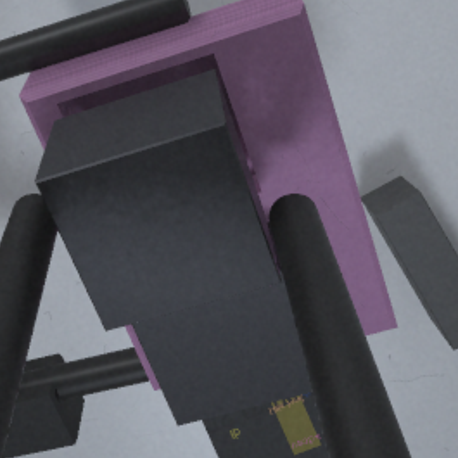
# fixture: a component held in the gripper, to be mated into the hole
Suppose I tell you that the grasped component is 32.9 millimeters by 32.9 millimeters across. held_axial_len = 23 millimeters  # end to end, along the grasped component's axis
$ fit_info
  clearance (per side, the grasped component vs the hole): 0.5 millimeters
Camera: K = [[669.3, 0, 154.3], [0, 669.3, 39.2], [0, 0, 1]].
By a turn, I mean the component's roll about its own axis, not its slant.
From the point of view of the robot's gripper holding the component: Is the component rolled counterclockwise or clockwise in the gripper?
Counterclockwise
